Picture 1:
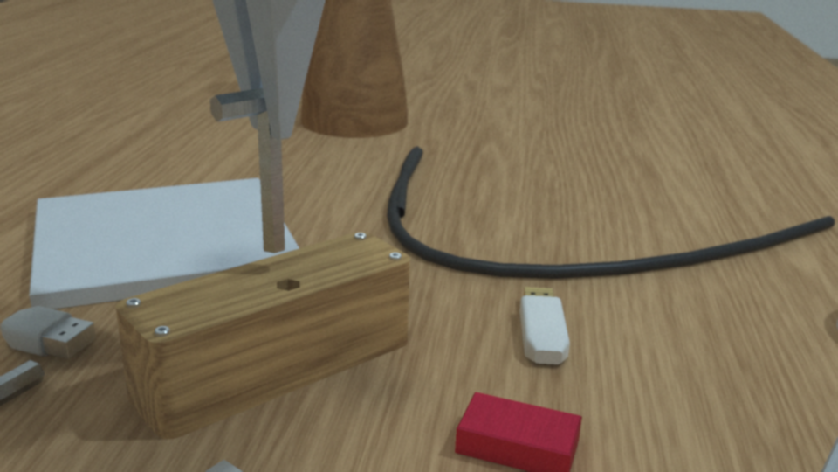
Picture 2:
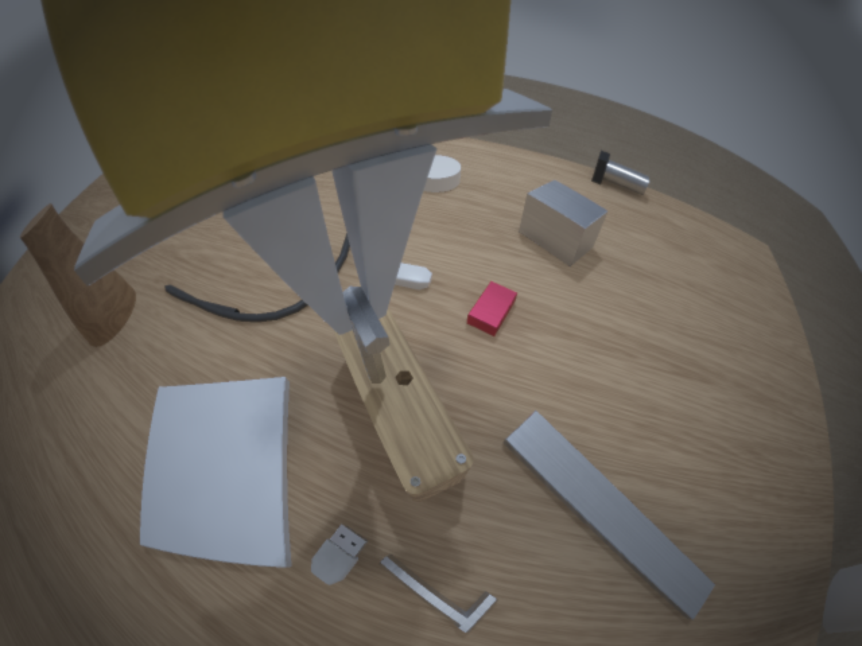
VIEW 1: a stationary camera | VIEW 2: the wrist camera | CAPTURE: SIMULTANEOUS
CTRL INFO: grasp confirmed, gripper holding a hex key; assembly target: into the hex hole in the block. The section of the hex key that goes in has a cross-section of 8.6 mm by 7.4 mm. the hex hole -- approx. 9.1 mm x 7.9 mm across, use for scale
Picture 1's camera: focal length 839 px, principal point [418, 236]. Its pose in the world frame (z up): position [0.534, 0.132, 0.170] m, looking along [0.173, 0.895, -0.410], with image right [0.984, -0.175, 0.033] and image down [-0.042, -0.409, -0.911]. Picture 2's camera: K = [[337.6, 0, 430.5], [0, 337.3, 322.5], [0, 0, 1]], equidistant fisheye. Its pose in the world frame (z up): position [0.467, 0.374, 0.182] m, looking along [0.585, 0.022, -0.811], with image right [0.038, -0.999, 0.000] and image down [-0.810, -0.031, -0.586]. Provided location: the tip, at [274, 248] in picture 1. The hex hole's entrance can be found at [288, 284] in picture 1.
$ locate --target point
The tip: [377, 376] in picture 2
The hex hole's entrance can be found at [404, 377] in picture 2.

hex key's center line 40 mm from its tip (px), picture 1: [269, 139]
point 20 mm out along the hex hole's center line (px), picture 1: [286, 231]
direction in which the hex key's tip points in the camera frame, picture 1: [-0.03, 0.91, 0.41]
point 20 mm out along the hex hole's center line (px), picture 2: [401, 357]
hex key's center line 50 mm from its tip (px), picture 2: [357, 309]
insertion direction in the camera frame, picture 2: [0.00, 0.59, 0.81]
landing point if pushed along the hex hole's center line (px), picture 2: [379, 384]
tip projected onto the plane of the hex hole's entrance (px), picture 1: [275, 270]
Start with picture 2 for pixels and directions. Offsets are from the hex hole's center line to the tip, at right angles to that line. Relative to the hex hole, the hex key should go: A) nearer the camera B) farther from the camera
B
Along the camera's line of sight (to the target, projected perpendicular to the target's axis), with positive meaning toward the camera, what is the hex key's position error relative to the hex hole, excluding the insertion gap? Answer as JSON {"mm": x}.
{"mm": 0.7}
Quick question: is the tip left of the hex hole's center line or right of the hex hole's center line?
left
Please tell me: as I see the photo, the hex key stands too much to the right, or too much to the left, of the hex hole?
Too much to the left
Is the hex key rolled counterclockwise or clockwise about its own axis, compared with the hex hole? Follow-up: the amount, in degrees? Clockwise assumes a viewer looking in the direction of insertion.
counterclockwise, 1 degree
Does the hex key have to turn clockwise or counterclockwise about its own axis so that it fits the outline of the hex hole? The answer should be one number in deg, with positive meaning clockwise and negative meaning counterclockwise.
+1
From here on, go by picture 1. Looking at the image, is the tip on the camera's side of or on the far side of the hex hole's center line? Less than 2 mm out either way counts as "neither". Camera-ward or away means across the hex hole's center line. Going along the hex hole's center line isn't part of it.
far side
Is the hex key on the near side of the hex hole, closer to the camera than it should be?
No
